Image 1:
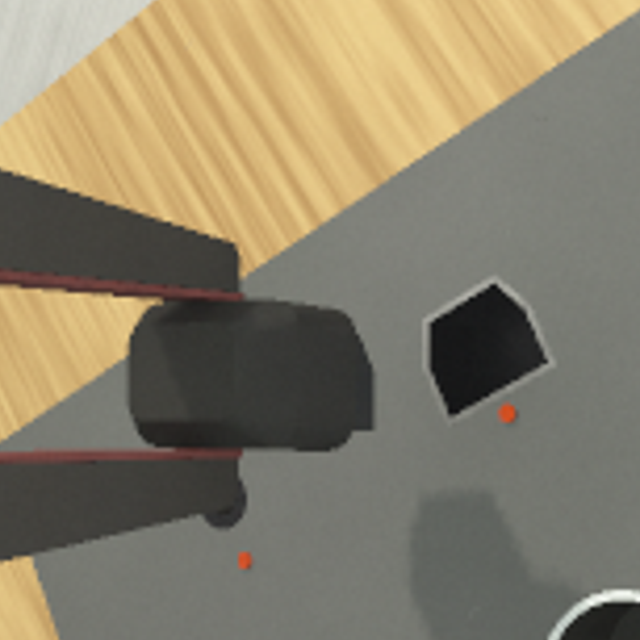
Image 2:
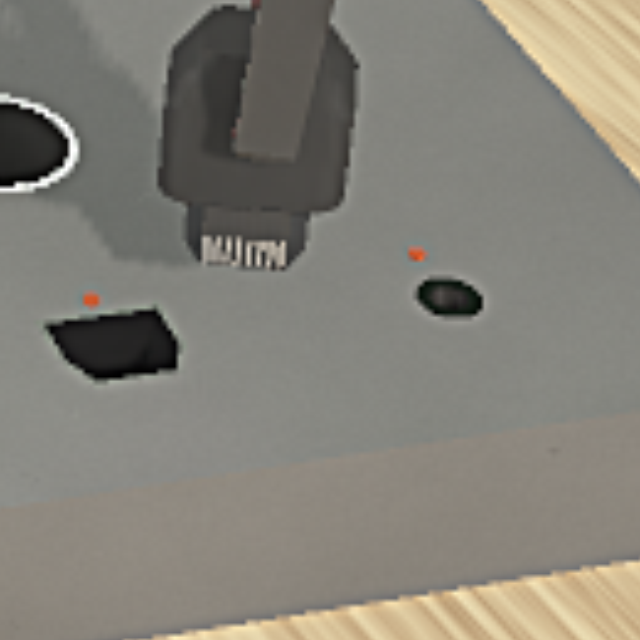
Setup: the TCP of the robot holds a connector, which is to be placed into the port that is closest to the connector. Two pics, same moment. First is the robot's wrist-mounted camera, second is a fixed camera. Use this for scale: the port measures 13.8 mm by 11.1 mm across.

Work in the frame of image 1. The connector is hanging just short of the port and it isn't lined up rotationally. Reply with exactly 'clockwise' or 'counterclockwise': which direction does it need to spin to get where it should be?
counterclockwise
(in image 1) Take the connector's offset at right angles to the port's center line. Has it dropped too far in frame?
Yes
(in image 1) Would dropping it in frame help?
No
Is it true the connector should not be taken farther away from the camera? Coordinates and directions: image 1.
Yes
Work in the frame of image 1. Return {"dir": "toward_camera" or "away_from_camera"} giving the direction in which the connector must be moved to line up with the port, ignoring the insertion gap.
{"dir": "toward_camera"}
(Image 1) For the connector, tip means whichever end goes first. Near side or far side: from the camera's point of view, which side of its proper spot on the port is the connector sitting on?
Far side
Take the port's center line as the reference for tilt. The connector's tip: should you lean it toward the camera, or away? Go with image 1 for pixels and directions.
toward
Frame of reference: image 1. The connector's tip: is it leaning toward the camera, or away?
away
